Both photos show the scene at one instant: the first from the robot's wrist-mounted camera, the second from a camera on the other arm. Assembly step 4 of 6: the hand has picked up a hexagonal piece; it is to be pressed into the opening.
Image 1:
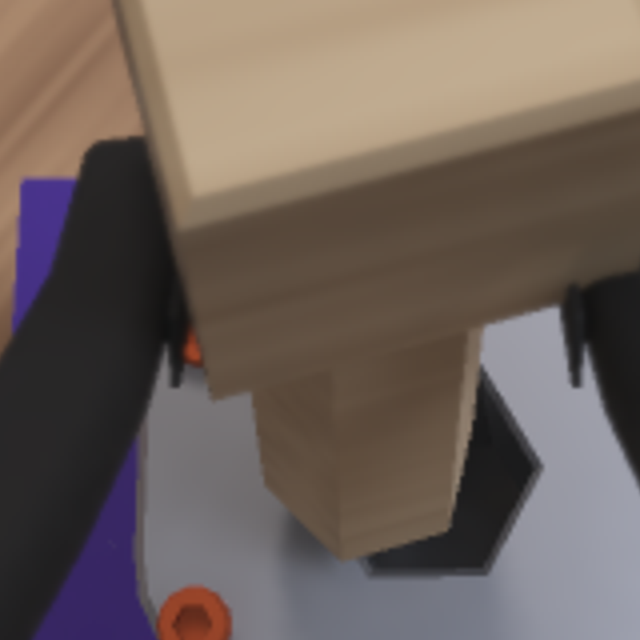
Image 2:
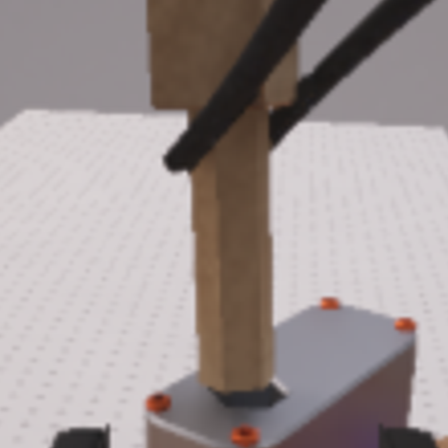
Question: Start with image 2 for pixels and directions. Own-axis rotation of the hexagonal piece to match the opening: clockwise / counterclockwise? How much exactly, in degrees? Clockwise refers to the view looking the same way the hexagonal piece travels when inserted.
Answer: Clockwise, 16°
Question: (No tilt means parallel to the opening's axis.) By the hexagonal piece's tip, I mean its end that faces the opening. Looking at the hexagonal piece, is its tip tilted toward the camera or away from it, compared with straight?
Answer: toward
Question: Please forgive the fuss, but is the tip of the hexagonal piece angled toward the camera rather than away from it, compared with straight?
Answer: Yes
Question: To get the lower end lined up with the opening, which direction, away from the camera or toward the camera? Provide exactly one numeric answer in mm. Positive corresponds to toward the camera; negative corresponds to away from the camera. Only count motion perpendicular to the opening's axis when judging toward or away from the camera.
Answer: -3
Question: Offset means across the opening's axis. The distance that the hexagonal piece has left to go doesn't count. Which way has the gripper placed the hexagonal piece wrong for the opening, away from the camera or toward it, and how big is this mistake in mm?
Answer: Toward the camera, 3 mm.
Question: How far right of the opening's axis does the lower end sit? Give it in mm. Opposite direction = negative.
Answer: -3
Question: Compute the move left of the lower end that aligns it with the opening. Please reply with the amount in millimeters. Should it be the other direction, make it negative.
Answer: -3
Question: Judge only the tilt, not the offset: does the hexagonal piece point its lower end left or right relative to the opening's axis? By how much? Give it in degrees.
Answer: Right, 4°
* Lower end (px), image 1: [369, 454]
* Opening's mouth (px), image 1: [425, 469]
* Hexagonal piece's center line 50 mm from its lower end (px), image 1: [366, 224]
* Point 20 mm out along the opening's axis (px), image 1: [409, 428]
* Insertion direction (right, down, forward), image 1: [0.08, 0.42, 0.90]
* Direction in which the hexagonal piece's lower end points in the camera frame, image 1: [0.00, 0.53, 0.85]
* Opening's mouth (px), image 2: [249, 390]
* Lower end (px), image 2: [236, 379]
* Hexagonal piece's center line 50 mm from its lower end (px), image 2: [230, 159]
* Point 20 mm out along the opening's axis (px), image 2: [252, 311]
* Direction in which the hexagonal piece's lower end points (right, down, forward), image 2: [0.03, 0.97, 0.23]
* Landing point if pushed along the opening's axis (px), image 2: [236, 396]
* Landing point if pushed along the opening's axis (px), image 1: [373, 463]
